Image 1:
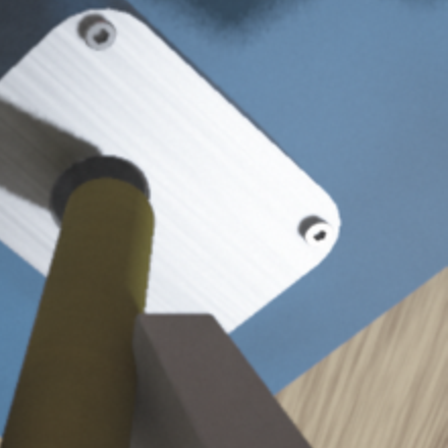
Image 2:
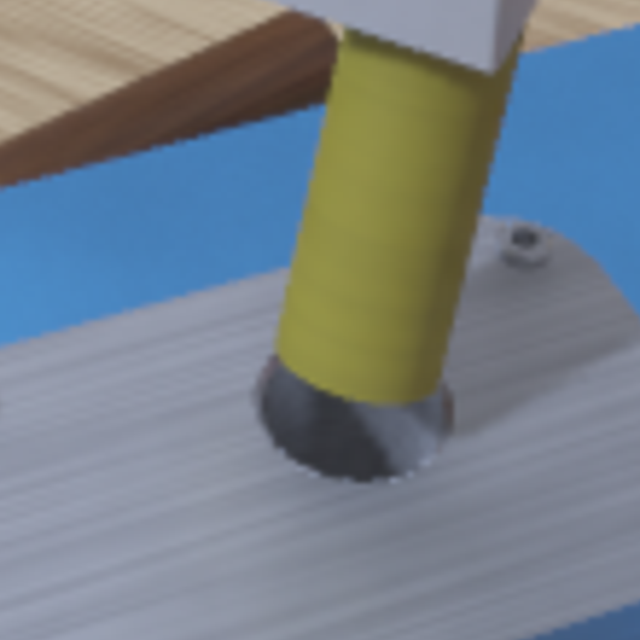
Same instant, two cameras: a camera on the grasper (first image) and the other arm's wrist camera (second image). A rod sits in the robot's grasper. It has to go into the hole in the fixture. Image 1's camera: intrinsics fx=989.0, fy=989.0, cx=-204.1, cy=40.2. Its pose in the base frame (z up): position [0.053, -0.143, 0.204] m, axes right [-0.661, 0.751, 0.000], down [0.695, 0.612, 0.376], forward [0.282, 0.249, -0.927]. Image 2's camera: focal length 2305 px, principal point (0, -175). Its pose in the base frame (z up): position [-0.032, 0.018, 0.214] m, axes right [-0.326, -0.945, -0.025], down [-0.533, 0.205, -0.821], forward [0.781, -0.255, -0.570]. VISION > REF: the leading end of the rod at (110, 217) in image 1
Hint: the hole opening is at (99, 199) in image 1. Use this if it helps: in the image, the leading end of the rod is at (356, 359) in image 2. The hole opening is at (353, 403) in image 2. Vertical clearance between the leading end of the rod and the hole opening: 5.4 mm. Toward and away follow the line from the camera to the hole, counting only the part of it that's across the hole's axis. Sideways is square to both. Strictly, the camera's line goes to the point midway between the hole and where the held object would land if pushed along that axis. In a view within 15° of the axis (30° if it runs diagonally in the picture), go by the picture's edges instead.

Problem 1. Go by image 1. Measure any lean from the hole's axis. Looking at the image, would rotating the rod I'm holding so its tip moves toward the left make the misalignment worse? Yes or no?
No
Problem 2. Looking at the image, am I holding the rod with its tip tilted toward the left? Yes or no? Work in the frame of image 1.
No
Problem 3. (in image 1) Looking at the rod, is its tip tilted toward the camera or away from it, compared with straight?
away
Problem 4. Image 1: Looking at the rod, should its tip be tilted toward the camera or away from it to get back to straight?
toward
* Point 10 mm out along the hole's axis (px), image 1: (117, 232)
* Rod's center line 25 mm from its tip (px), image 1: (92, 307)
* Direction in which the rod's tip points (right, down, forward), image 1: [0.37, -0.34, 0.86]
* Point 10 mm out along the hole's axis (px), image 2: (361, 320)
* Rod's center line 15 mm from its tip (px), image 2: (395, 195)
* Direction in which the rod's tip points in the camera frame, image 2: [-0.17, 0.95, 0.27]
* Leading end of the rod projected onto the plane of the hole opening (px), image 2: (352, 404)
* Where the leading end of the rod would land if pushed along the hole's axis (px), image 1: (100, 199)
